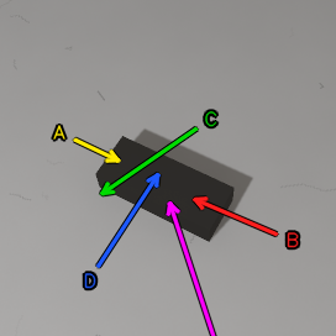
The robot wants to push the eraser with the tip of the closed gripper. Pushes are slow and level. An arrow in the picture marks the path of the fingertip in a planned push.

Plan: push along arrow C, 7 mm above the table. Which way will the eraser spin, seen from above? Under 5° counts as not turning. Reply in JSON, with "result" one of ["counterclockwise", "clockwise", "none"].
{"result": "counterclockwise"}

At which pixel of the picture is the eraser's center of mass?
[164, 187]

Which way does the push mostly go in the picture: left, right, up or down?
left
